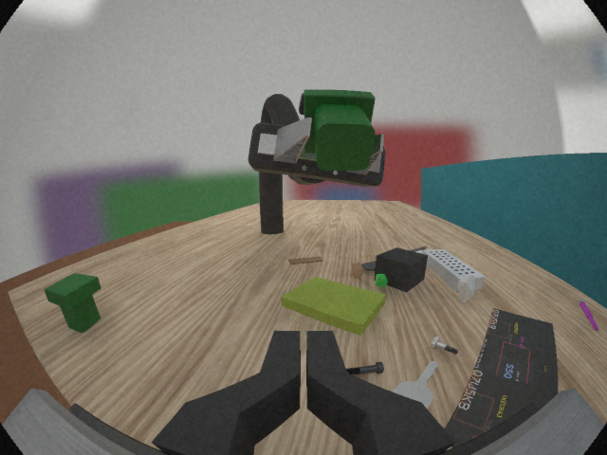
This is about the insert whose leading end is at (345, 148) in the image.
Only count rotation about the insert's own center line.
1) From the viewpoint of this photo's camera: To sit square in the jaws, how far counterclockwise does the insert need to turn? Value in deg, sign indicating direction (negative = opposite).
-12
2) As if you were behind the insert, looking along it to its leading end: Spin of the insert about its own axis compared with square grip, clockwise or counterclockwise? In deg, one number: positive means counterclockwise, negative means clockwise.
-12
